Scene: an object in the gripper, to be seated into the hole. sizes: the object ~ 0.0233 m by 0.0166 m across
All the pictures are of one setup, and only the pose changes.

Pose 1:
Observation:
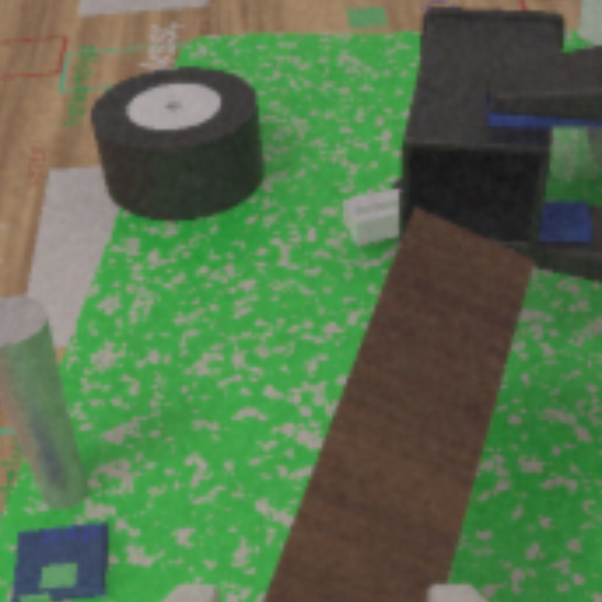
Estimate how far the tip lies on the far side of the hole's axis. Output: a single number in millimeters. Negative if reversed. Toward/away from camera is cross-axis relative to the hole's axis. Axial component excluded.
-5.0
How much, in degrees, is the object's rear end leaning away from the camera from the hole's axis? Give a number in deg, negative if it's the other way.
4
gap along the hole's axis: 30.7 mm

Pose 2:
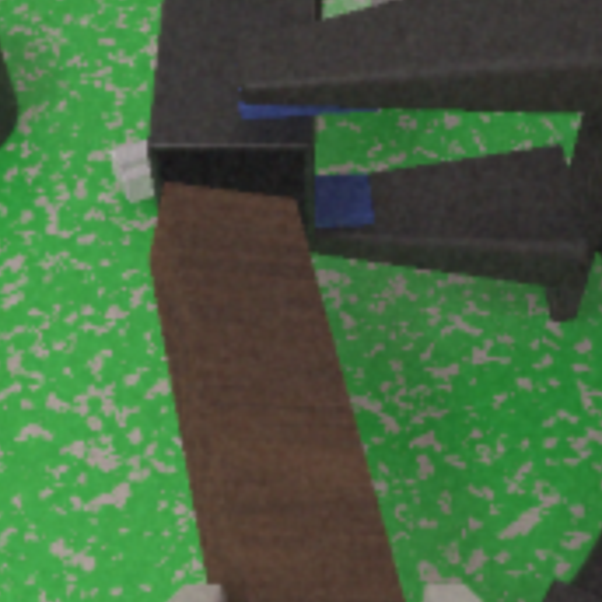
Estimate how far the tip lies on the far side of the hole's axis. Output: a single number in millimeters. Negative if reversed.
-1.8
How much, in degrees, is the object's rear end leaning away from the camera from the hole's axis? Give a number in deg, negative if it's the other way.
-2
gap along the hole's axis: 9.2 mm

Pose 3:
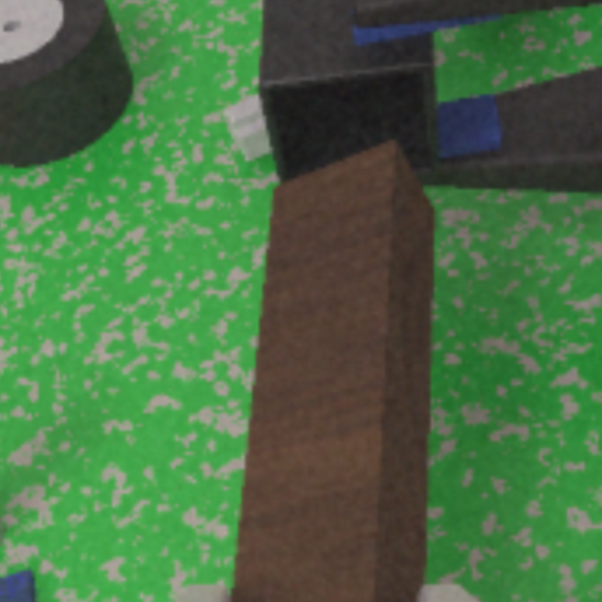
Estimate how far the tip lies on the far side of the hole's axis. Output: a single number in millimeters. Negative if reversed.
4.4
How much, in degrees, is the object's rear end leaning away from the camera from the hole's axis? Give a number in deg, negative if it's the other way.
2
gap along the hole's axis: 9.8 mm

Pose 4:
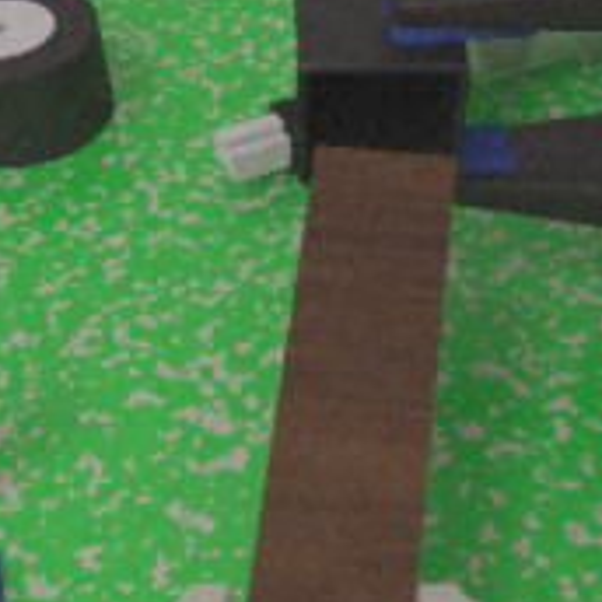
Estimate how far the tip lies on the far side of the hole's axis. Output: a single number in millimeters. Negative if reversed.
2.5
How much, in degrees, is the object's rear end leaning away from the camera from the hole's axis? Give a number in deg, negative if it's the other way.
9
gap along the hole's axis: 11.5 mm

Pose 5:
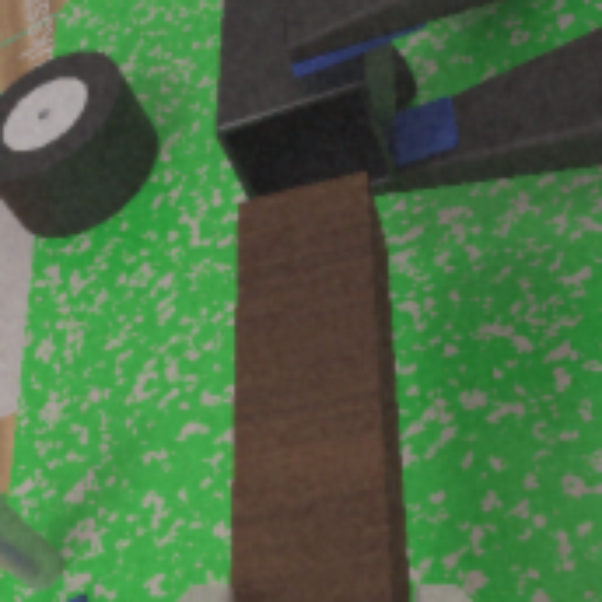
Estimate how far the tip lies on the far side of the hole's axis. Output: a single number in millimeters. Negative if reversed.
-1.7
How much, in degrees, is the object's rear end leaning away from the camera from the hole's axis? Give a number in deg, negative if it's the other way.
-1
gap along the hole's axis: 18.0 mm

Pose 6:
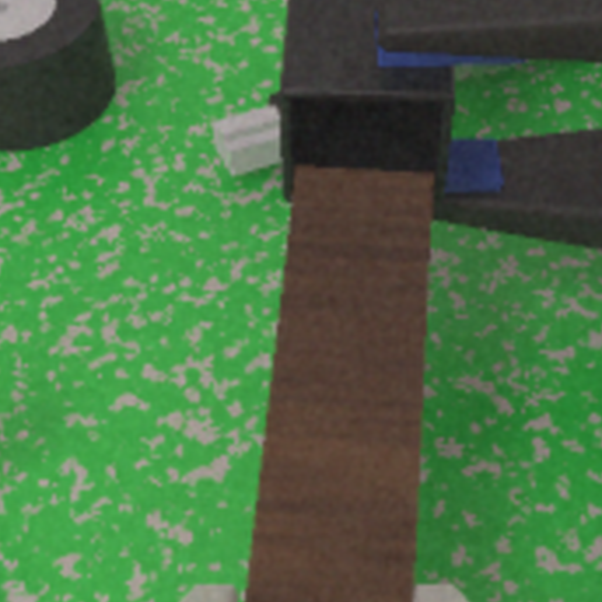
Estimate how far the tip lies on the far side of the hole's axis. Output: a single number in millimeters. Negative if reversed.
5.1
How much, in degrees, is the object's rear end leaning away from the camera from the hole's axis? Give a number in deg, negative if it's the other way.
3
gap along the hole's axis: 6.8 mm

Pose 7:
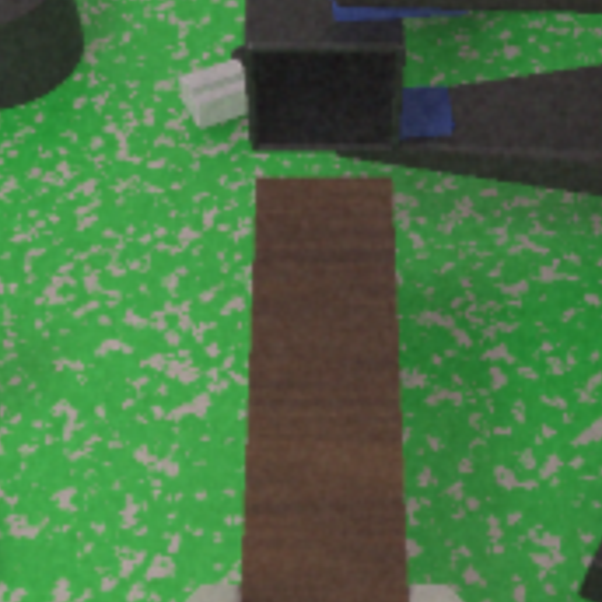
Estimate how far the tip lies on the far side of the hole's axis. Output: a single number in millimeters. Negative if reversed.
0.0
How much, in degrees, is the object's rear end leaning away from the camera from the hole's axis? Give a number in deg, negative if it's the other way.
0
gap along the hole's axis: 27.9 mm

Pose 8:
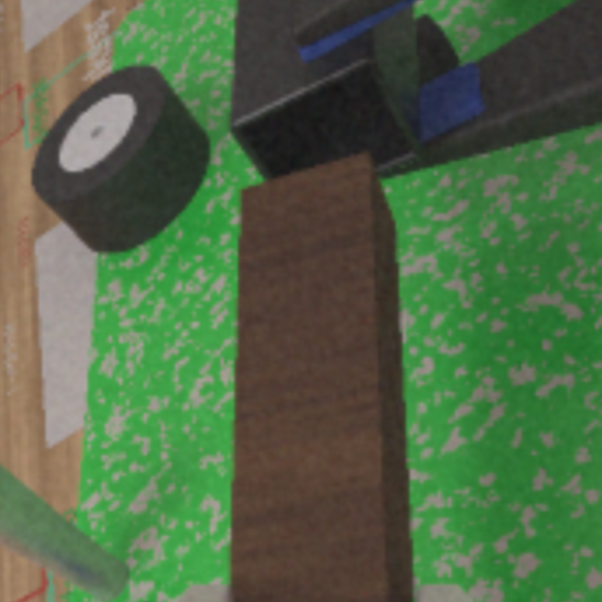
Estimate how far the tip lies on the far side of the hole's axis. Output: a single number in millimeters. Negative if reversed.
-1.4
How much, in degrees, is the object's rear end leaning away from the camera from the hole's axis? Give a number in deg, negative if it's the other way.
1
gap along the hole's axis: 16.7 mm
